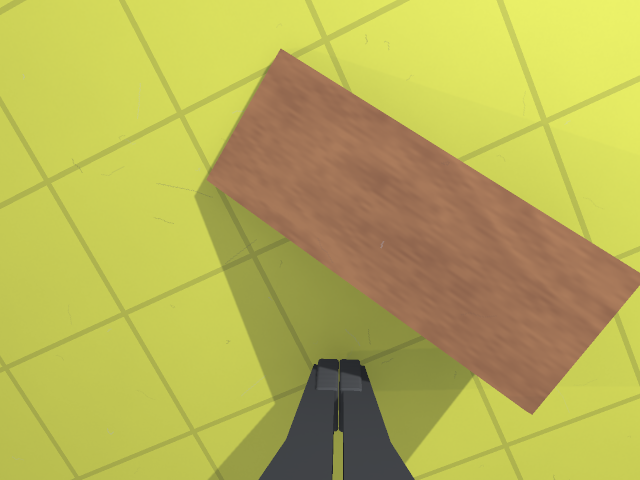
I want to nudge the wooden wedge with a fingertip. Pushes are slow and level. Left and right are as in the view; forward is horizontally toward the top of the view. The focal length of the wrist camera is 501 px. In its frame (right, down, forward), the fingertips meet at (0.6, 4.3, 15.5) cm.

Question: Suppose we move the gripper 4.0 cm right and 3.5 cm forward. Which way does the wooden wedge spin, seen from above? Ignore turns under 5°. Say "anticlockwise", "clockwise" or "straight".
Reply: anticlockwise

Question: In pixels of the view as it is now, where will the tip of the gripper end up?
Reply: (478, 273)

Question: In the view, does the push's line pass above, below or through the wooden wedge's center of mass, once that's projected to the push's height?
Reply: Below it

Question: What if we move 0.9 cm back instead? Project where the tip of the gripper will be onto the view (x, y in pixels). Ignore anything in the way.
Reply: (338, 404)

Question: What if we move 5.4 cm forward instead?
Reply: (340, 207)

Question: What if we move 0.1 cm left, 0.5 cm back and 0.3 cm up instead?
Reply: (334, 398)

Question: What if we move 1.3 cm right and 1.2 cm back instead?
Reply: (379, 415)
